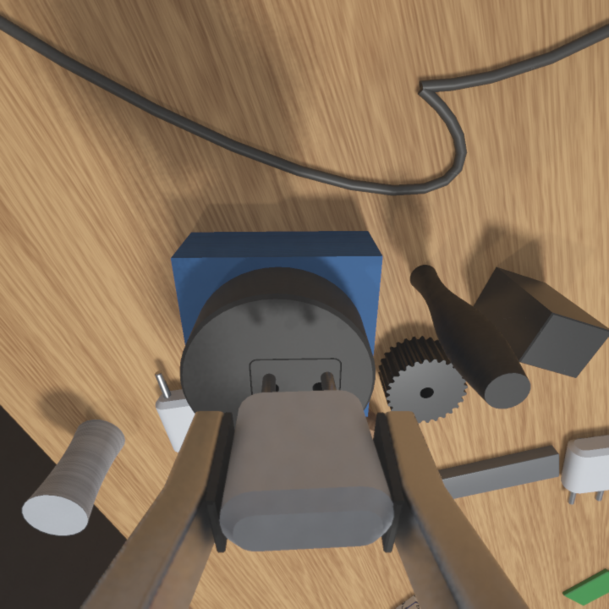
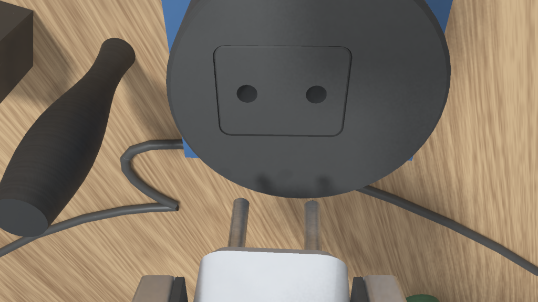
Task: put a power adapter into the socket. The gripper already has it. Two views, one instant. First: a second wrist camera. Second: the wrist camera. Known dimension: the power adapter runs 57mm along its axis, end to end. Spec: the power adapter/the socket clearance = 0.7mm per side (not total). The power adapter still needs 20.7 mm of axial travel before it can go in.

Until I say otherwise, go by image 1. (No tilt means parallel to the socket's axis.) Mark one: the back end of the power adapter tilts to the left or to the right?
right
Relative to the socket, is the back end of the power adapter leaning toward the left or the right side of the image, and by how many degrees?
Toward the right side, 2 degrees
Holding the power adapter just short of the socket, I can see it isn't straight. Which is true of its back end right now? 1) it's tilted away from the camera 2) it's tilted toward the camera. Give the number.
2
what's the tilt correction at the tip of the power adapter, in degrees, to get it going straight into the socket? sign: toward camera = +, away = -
+7°
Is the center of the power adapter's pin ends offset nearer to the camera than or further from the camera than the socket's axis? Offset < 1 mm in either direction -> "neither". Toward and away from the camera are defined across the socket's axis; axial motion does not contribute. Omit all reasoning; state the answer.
Nearer
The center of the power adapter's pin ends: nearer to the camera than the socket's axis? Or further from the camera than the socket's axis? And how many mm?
21.3 mm nearer
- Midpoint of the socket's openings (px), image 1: [295, 388]
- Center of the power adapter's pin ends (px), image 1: [298, 377]
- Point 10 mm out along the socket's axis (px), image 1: [295, 405]
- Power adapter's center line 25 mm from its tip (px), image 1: [301, 425]
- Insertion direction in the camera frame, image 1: [-0.02, -0.46, 0.89]
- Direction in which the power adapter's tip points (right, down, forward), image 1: [-0.05, -0.35, 0.94]
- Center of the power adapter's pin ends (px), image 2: [276, 202]
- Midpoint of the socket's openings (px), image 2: [281, 94]
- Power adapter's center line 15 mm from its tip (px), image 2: [274, 251]
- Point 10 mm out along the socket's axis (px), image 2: [281, 114]
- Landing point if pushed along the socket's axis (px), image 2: [277, 154]
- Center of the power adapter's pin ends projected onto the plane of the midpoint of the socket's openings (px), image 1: [297, 343]
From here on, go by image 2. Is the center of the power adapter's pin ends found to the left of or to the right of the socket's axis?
Left
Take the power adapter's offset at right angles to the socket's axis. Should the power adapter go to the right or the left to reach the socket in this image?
The right
